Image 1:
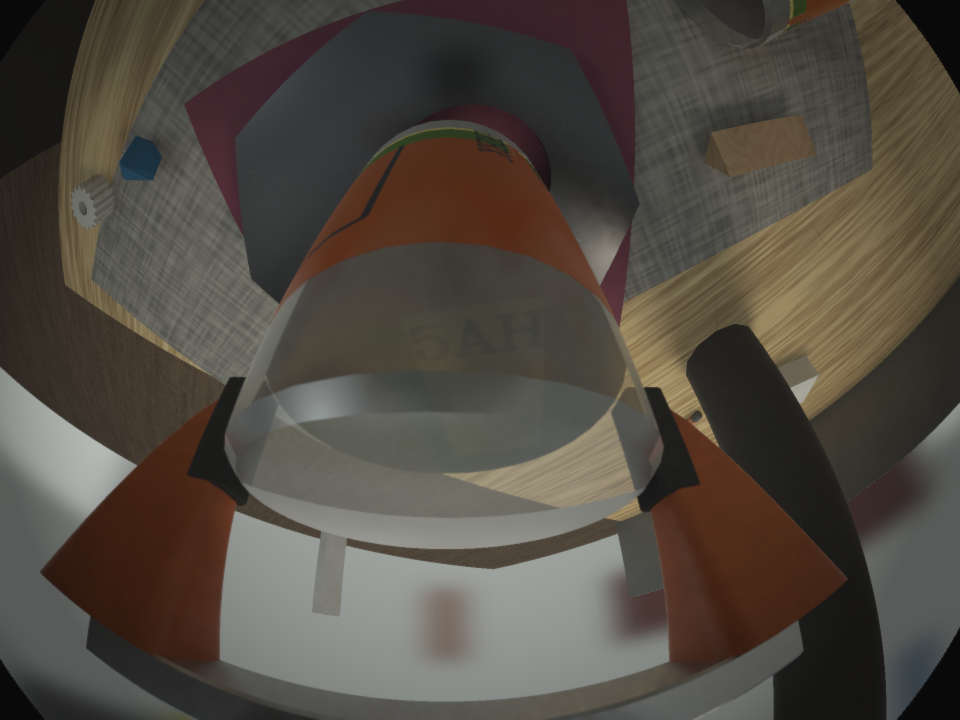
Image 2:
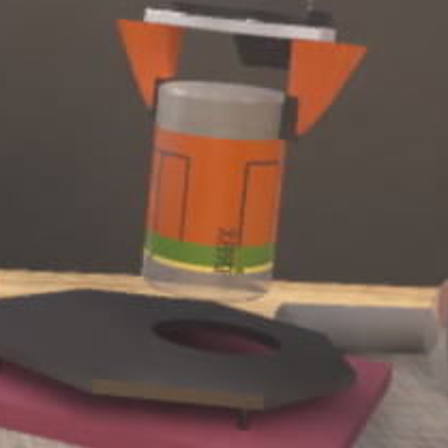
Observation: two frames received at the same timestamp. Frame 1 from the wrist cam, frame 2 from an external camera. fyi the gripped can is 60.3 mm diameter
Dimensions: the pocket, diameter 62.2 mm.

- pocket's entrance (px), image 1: (471, 182)
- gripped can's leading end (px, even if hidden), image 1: (449, 207)
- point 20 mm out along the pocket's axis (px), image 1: (473, 199)
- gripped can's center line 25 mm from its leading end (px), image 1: (448, 245)
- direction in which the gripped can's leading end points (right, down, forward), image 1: [-0.03, -0.76, 0.65]
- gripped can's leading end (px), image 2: (205, 285)
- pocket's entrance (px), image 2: (215, 336)
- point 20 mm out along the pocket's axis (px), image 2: (221, 295)
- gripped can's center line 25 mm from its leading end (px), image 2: (210, 234)
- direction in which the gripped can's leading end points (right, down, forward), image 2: [-0.08, 0.98, 0.19]
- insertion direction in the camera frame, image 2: [-0.10, 0.98, 0.14]
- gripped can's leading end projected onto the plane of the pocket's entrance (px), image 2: (199, 333)
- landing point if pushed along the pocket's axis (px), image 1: (450, 186)
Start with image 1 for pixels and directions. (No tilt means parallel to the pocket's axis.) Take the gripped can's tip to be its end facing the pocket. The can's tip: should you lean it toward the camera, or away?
away
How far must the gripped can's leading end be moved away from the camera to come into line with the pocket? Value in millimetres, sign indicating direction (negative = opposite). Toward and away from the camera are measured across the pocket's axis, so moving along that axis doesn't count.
-1.5
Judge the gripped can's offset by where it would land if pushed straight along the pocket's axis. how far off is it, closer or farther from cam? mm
farther, 1.5 mm
